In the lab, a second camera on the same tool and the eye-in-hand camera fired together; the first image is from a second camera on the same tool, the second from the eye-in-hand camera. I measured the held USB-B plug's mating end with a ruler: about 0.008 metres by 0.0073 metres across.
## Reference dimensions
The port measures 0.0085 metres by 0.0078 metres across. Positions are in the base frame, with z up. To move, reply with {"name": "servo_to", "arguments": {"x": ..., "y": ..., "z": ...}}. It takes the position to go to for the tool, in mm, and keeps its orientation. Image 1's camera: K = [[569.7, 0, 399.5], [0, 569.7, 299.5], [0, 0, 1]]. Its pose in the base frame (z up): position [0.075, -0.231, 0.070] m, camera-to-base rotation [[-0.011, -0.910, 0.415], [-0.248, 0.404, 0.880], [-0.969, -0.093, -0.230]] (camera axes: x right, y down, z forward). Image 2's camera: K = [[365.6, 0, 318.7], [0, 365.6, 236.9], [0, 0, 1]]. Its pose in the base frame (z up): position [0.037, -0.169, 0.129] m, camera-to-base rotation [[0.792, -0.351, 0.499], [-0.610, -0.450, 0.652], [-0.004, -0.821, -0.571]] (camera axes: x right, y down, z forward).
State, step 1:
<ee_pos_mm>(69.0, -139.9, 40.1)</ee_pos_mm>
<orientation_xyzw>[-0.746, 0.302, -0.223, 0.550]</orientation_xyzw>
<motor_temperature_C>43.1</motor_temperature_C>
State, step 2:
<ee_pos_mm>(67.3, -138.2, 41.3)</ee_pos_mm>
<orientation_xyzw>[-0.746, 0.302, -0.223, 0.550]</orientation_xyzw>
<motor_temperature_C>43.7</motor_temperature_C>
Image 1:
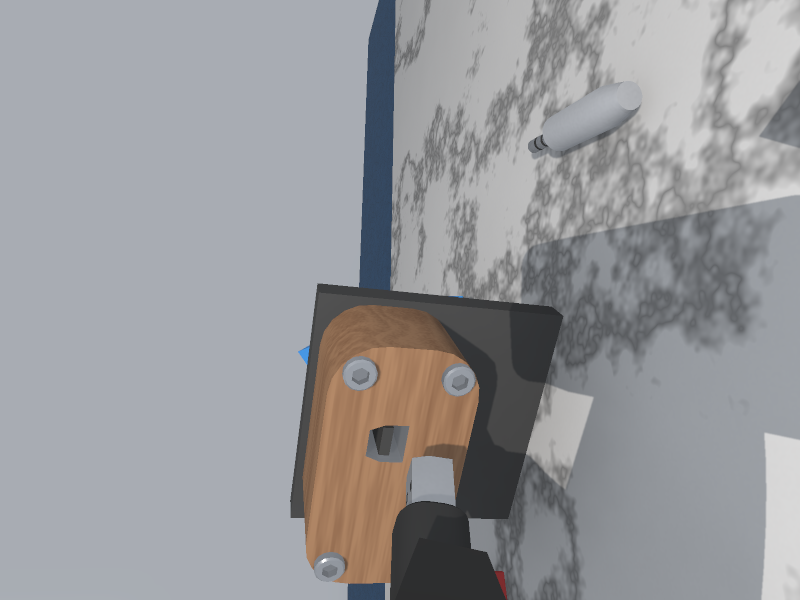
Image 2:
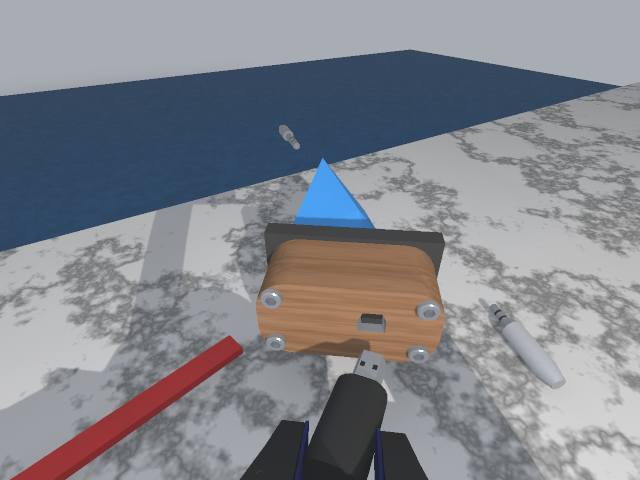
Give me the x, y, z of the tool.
(67.3, -138.2, 41.3)

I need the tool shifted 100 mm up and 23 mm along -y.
{"name": "servo_to", "arguments": {"x": 67.3, "y": -161.2, "z": 141.3}}
